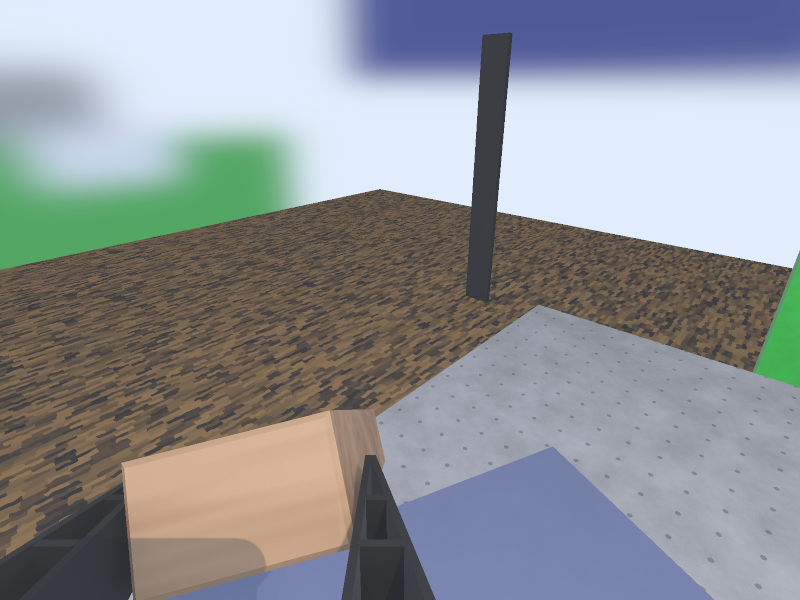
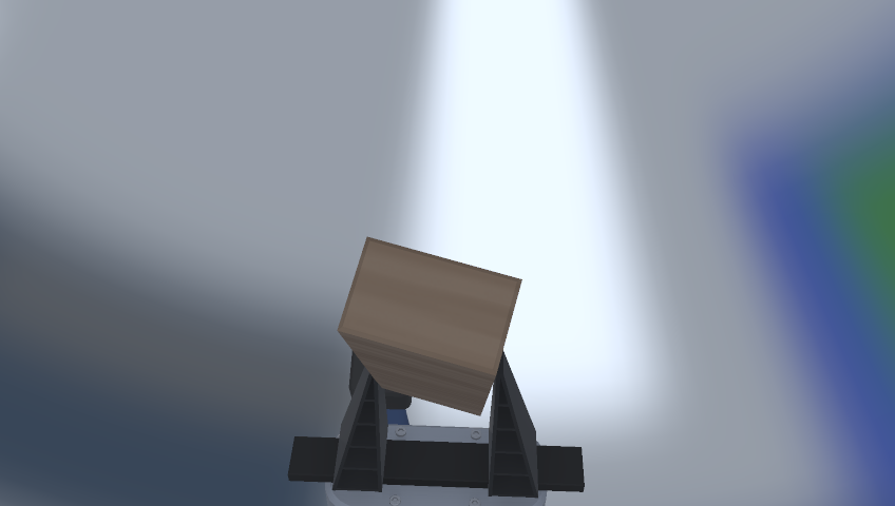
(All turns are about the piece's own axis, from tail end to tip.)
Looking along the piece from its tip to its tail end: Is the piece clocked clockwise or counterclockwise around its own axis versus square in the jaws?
clockwise

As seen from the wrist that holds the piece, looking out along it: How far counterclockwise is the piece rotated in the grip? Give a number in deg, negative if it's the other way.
+13.8

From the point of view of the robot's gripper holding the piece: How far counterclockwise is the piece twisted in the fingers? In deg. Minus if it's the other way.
+13.8
